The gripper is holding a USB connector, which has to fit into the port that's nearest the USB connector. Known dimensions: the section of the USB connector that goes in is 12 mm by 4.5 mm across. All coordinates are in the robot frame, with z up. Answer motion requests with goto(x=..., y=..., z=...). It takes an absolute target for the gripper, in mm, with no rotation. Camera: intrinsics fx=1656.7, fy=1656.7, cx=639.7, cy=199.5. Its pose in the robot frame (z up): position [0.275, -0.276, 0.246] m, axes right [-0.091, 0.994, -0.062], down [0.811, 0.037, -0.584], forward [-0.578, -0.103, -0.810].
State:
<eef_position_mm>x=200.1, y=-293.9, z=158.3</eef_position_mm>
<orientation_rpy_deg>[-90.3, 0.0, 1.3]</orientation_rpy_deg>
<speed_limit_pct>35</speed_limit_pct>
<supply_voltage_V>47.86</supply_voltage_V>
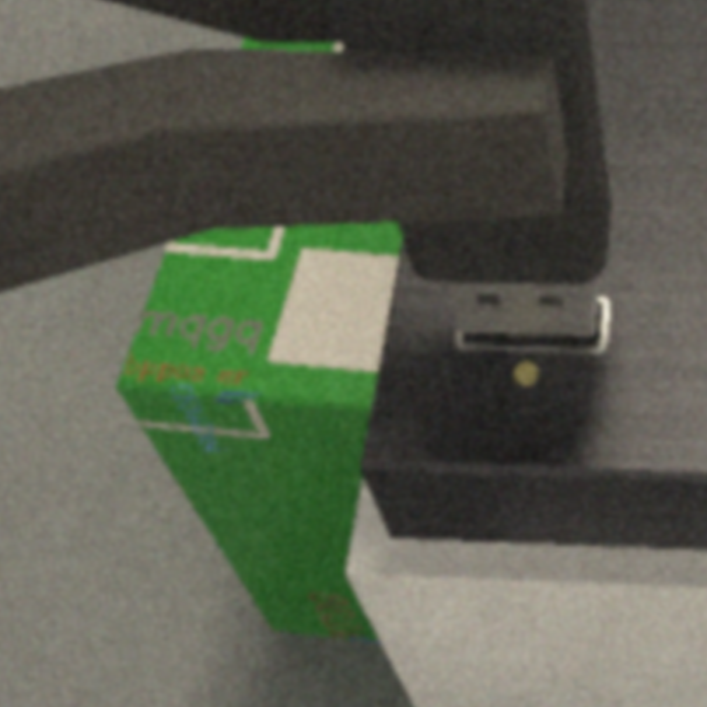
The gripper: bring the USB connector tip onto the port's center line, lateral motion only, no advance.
goto(x=200.2, y=-293.8, z=158.3)
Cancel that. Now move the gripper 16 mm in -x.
goto(x=184.1, y=-293.9, z=158.3)
